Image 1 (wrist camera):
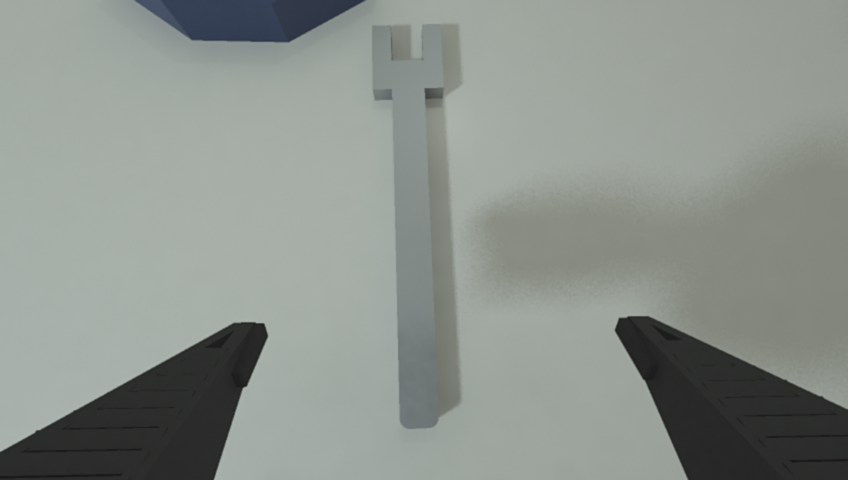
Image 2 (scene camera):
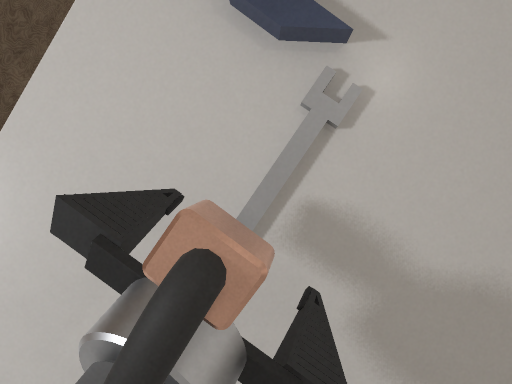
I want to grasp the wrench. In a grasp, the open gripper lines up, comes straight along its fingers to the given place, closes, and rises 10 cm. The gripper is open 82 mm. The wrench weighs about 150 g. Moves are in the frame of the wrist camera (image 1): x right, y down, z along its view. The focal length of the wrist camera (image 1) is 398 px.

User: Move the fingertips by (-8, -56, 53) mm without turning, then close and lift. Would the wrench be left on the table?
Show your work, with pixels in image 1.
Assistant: Open fingertips: (301, 143) and (523, 141)
Their height above the table: 19 mm
Way in: clear.
Between the pads: nothing. They close 14 mm short of it.
Answer: Yes
